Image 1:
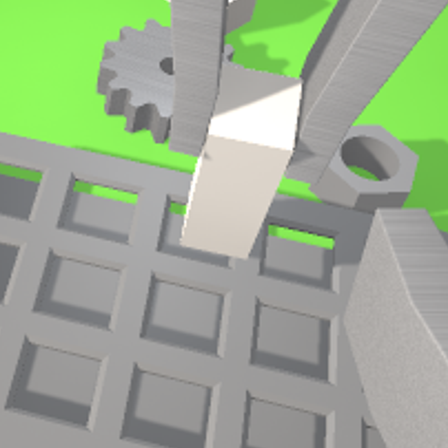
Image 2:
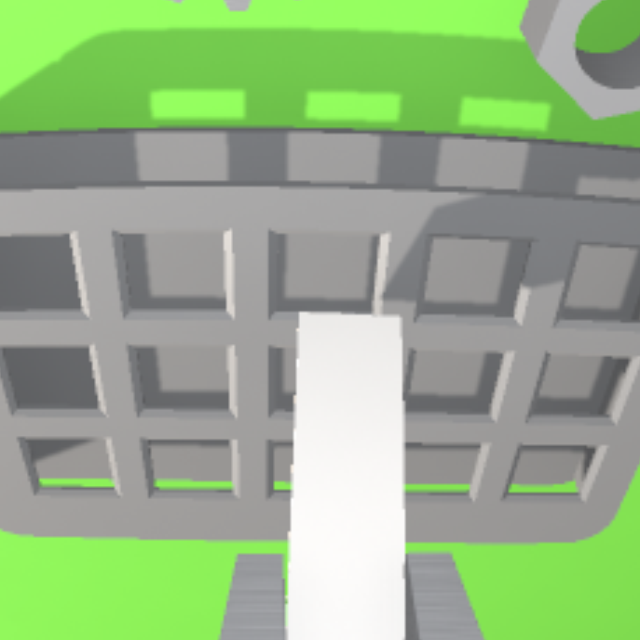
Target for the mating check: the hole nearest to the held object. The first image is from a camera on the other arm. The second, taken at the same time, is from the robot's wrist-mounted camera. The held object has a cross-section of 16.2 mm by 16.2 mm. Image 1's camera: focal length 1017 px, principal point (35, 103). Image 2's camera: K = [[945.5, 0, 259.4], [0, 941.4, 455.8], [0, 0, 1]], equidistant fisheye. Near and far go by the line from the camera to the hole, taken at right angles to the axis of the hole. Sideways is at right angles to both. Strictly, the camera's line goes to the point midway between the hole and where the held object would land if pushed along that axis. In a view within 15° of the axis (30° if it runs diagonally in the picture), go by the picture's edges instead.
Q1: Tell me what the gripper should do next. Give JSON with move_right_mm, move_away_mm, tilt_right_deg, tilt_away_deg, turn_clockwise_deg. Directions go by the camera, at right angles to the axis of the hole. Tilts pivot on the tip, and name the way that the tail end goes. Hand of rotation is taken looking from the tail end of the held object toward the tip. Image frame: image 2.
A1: {"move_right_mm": -2.7, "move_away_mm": -5.1, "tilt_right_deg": 3, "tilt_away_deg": -16, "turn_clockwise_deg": 0}
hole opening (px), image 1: (200, 230)
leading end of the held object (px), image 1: (218, 222)
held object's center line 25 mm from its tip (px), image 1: (232, 180)
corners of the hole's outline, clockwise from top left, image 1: (172, 198), (236, 212), (229, 264), (162, 248)
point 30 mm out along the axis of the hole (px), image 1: (223, 153)
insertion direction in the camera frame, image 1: [-0.07, 0.70, 0.72]
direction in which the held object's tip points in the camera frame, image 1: [0.03, 0.48, 0.88]
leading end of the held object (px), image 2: (346, 339)
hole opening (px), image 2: (327, 277)
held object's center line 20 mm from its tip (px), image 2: (345, 449)
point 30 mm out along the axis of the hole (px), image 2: (333, 404)
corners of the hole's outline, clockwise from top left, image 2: (277, 236), (380, 238), (372, 316), (276, 314)
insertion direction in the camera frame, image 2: [0.02, -0.76, 0.65]
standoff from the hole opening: 10.5 mm
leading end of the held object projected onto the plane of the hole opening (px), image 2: (344, 299)
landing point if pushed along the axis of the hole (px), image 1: (210, 247)
